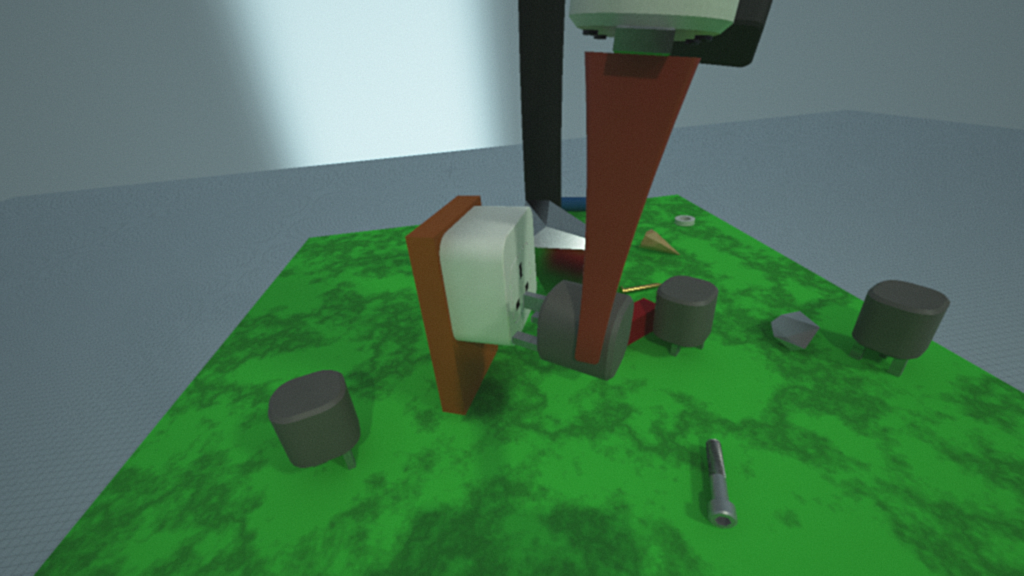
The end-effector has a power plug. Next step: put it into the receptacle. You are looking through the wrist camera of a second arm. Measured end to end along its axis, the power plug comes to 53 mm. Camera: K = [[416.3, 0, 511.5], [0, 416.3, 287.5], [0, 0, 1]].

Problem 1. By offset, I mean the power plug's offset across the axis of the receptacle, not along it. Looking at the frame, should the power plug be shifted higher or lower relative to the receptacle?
Higher

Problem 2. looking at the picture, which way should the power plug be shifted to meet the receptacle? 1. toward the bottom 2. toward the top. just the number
2

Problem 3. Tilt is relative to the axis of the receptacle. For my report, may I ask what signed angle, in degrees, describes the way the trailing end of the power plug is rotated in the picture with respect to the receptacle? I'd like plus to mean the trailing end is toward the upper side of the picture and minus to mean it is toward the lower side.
-10°

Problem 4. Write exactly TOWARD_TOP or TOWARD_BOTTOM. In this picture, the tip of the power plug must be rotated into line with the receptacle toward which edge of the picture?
TOWARD_BOTTOM

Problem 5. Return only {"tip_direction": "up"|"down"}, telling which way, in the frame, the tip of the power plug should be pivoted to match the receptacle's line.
{"tip_direction": "down"}

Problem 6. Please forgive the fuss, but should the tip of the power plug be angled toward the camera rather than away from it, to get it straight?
Yes

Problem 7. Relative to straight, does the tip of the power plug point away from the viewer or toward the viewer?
away

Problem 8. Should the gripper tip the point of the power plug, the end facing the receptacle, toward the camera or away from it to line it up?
Toward the camera

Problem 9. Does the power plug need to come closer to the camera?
No.

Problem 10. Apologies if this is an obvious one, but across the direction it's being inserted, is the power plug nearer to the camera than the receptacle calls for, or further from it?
nearer
